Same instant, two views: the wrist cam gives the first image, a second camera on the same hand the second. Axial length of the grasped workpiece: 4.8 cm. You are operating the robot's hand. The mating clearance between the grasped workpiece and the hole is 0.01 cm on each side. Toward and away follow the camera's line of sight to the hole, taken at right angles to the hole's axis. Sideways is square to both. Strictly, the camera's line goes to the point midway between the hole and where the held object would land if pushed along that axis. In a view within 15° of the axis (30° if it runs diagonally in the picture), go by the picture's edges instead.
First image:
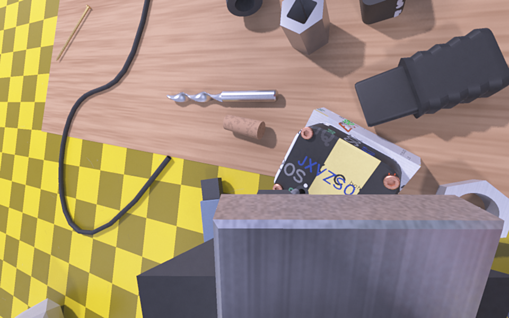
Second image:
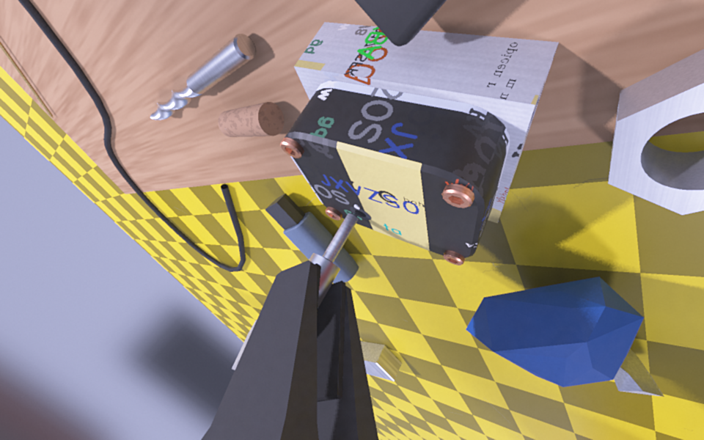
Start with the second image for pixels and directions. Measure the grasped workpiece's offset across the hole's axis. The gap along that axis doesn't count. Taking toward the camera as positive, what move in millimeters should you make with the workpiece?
2 mm

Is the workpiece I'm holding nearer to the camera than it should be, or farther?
It's farther than it should be.

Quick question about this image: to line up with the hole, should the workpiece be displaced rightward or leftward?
It should be displaced rightward.

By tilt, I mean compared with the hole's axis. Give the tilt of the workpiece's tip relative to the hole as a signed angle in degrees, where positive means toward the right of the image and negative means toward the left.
+2°

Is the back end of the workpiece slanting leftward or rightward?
It slants leftward.

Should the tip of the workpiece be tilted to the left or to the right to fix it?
The tip should be tilted to the left.

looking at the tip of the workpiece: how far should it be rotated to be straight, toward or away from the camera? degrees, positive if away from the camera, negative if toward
+3°

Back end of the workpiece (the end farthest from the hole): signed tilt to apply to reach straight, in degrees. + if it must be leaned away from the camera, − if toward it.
-3°

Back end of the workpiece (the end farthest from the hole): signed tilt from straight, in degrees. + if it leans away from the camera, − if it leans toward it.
3°
